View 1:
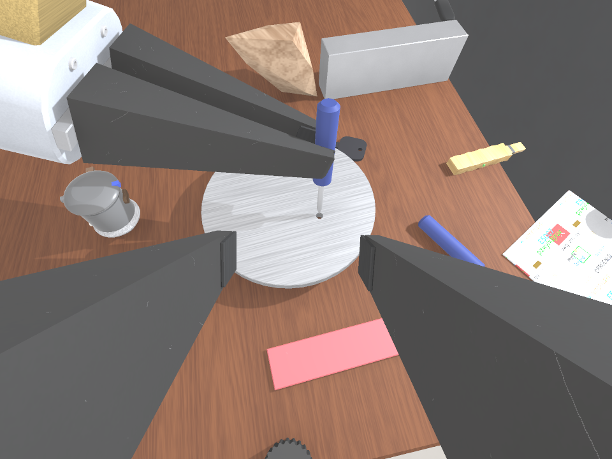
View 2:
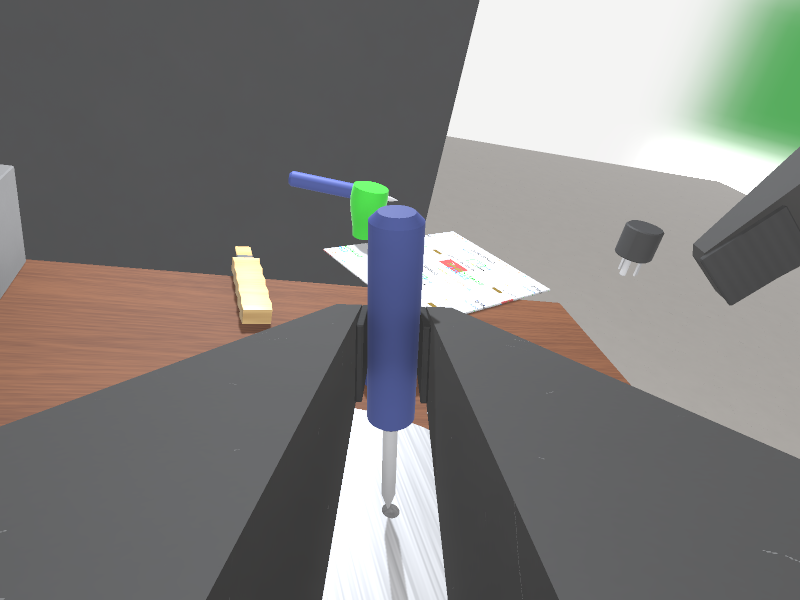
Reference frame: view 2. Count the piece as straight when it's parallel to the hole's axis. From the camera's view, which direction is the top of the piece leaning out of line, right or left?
Left

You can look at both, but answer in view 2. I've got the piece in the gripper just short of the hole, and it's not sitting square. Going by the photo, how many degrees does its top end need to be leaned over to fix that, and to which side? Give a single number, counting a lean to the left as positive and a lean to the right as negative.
-9.8°

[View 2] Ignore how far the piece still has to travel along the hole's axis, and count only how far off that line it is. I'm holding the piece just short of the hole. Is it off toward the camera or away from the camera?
It's off toward the camera.

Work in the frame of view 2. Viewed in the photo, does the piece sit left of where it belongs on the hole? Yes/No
Yes

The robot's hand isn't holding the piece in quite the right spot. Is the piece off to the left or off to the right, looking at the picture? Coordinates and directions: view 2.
It's off to the left.

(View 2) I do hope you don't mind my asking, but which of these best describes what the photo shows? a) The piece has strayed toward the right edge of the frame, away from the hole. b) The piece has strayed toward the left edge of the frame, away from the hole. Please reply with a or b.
b
